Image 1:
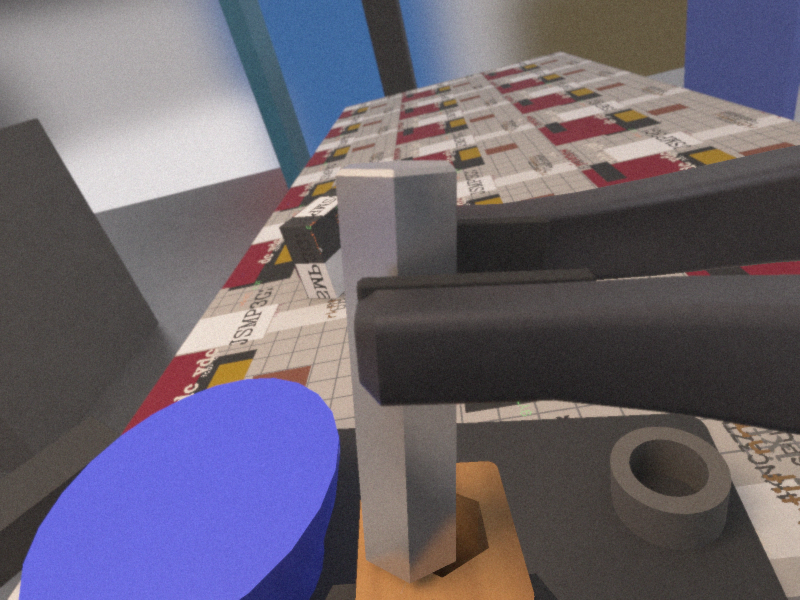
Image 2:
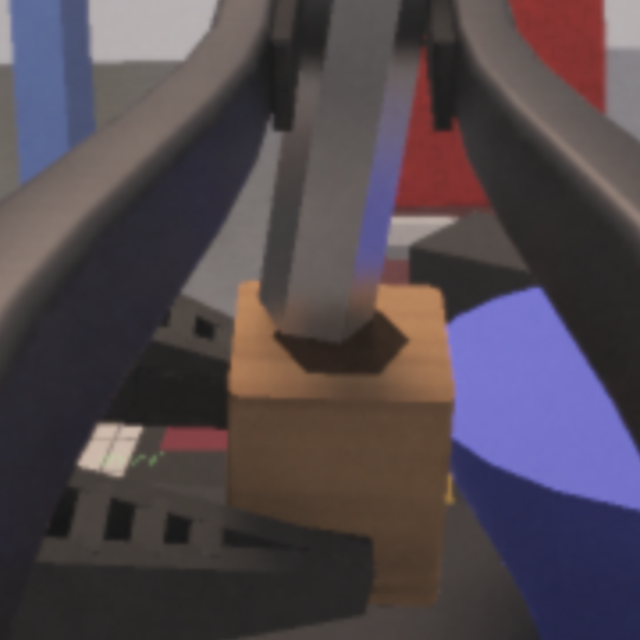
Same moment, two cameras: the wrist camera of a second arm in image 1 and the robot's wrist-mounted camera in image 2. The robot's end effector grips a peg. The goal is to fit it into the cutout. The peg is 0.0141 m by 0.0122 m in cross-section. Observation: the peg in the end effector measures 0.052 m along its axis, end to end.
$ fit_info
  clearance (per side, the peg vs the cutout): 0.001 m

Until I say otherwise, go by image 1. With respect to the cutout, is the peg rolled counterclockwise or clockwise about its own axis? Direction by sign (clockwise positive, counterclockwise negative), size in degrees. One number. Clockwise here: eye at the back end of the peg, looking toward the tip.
+4
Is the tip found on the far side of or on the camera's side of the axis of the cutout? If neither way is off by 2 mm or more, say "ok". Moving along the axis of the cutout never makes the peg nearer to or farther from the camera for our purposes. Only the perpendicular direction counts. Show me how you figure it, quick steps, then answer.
Image 1: tip at [411, 542], cutout at [436, 526]
Image 2: tip at [314, 312], cutout at [341, 337]
Let g be the gap along the axis, d the offset away from image 1's camera, and s the offset to the right in image 1
s ≈ -3.7 mm
In image 1 it looks -2.2 mm out along the axis: 0.64 g + 0.77 d + 0.03 s = -2.2
In image 2 it looks -3.4 mm across the axis (right is positive): 1.0 d = -3.4
Solving: g = 0.8 mm, d = -3.4 mm
Answer: Camera's side
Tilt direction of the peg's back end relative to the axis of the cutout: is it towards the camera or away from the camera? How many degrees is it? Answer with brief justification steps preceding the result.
If it were straight, the peg would be seen about 38° from end-on
It's seen about 44° from end-on
Its back end leans 44 - 38 = 6° away from the camera, so its tip points towards the camera
Answer: Away, 6 deg
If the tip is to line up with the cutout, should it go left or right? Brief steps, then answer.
Tip at [411, 542], cutout at [436, 526]
Gap along the axis ≈ 0.8 mm
Pushed straight in, it lands at [411, 546]
Its miss has a component of 25.3 px left
Scale that way ≈ 6.85 px/mm
Offset = 25.3 / 6.85 = 3.7 mm
Answer: Right
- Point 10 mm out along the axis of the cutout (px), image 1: [435, 475]
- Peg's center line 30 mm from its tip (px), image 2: [352, 85]
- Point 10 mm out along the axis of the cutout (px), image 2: [345, 263]
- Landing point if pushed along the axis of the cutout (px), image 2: [314, 318]
